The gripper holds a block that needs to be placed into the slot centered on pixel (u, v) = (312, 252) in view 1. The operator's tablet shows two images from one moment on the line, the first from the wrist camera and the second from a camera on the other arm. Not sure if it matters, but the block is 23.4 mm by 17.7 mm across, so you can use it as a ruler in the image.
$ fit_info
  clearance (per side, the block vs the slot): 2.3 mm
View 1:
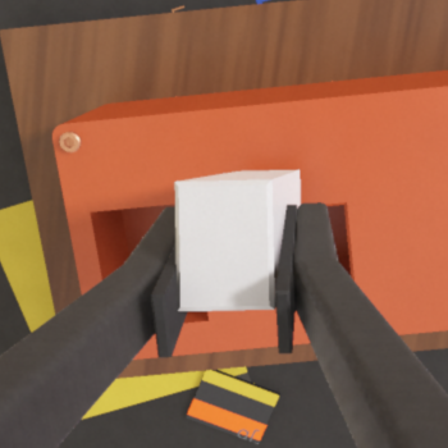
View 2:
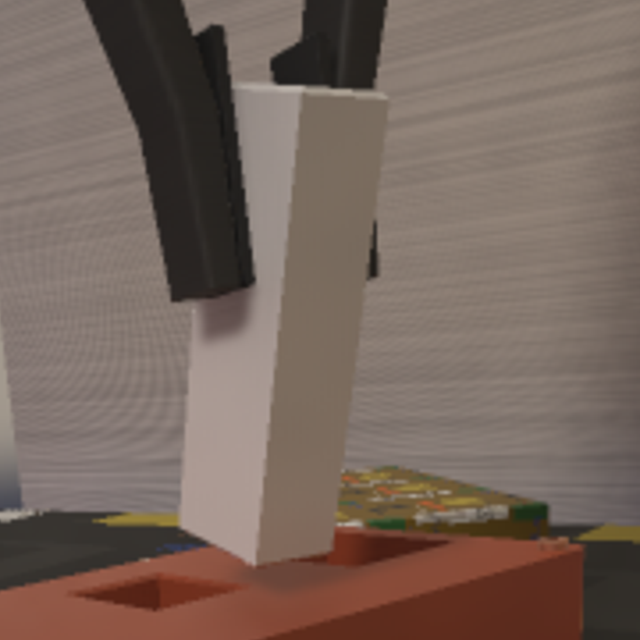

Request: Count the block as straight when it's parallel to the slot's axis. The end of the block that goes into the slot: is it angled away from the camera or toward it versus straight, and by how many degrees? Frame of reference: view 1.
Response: Away from the camera, 13°
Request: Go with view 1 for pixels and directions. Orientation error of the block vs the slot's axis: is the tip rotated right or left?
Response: Right
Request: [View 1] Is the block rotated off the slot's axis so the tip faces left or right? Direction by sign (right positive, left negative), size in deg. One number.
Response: 3
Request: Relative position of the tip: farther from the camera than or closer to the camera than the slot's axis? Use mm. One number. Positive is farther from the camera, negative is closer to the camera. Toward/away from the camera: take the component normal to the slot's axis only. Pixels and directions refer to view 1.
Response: -14.1
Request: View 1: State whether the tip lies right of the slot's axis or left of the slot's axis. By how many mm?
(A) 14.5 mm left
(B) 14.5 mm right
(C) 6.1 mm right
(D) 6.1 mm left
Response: A
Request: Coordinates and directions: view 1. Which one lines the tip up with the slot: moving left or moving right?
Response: Right
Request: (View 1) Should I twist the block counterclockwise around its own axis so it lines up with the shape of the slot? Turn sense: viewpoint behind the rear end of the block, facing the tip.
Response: Yes
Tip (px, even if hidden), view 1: [270, 210]
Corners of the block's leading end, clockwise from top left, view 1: [242, 174], [296, 172], [298, 247], [244, 248]
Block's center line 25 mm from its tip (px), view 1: [259, 219]
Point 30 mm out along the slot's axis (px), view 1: [309, 293]
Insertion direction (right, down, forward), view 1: [-0.01, -0.20, 0.98]
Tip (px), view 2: [253, 543]
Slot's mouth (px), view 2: [156, 590]
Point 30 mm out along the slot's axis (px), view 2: [142, 431]
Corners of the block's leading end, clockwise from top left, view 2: [185, 531], [251, 520], [324, 555], [255, 568]
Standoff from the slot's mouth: 8.6 mm
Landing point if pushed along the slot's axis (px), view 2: [256, 589]
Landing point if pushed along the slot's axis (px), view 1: [272, 201]
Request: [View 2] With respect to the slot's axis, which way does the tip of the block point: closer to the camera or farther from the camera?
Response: Farther
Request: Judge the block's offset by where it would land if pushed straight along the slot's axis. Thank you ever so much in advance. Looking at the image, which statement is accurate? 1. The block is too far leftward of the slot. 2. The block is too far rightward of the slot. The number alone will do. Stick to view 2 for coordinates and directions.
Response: 2
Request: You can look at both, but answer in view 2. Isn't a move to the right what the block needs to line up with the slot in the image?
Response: No
